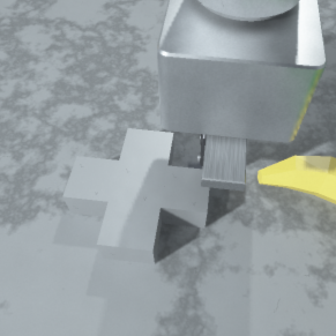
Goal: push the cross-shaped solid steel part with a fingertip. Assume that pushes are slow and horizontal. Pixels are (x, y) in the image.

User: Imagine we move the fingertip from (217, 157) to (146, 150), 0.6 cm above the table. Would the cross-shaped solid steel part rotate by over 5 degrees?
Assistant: Yes.

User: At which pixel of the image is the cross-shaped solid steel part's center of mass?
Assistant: (140, 191)

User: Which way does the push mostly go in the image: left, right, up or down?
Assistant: left
